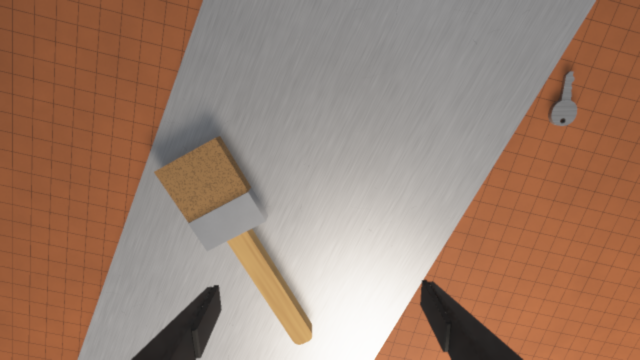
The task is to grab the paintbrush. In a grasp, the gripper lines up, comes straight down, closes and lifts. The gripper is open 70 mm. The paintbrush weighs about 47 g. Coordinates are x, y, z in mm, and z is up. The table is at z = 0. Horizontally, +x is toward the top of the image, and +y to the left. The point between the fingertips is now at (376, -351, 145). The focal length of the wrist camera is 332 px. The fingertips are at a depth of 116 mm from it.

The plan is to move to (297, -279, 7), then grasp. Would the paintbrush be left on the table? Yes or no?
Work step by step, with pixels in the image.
Open fingertips: (185, 281) and (271, 279)
Their height above the table: 7 mm
Way in: a finger hits the paintbrush at (271, 277).
Answer: Yes
